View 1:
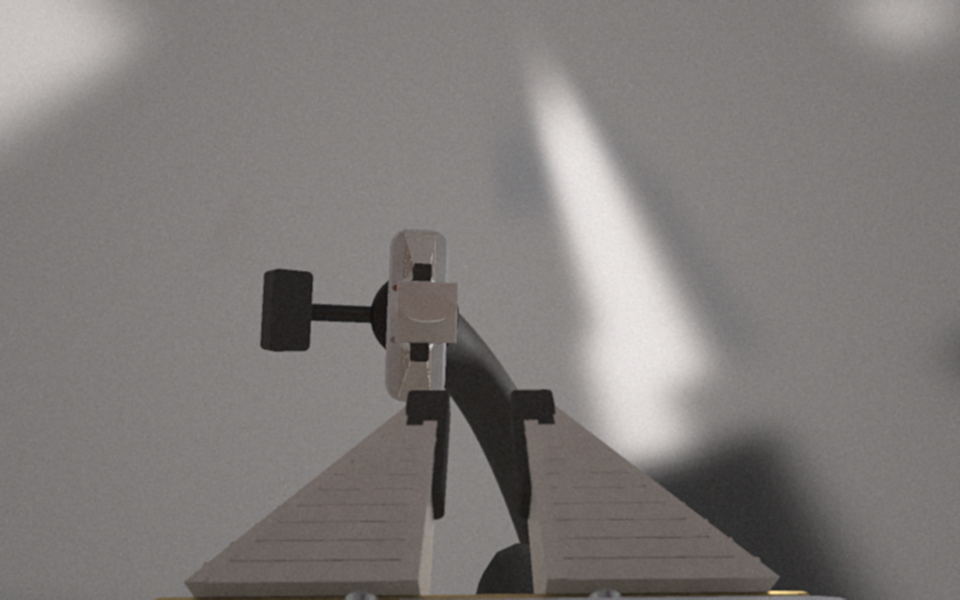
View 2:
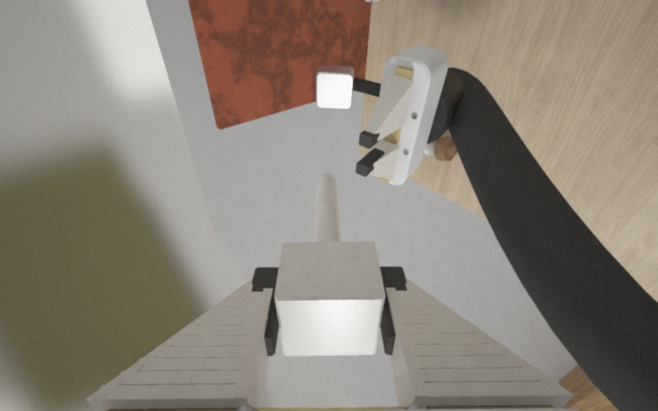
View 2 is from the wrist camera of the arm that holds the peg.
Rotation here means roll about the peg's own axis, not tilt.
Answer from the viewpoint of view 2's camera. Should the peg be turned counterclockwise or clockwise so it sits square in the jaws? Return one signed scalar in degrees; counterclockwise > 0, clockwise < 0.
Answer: 0
